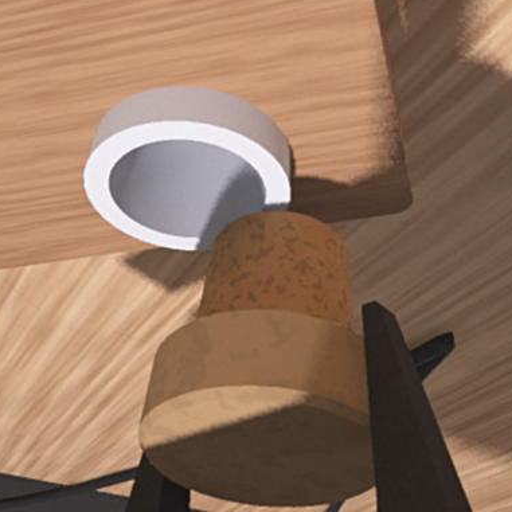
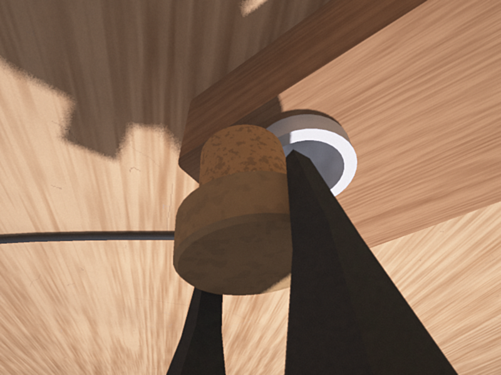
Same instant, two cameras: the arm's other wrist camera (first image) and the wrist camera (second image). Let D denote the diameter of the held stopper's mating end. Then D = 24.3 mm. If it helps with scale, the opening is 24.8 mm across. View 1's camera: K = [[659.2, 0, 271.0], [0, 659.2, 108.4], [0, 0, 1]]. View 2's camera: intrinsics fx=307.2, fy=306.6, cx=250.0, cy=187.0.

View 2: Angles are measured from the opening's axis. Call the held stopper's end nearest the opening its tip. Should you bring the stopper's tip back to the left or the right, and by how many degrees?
The right, 3°
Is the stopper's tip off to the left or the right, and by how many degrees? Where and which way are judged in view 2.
The left, 3°
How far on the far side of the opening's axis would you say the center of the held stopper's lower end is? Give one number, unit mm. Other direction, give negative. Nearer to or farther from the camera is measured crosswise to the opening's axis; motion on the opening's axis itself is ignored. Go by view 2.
-11.0
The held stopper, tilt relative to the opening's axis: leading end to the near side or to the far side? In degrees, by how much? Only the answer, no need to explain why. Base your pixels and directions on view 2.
4 degrees to the near side
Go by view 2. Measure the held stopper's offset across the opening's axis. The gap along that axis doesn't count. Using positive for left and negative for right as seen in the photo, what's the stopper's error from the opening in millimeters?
+17.0 mm
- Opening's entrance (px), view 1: (187, 192)
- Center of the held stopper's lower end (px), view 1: (280, 256)
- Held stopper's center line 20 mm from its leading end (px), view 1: (272, 368)
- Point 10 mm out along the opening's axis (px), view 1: (179, 247)
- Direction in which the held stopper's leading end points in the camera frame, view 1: [0.07, -0.63, 0.77]
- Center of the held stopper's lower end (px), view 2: (242, 158)
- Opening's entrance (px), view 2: (303, 172)
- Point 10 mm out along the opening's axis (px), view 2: (308, 196)
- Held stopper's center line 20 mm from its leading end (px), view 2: (249, 216)
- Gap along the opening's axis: 2.3 mm
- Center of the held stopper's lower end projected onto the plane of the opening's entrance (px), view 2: (242, 152)
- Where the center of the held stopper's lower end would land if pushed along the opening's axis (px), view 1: (280, 245)
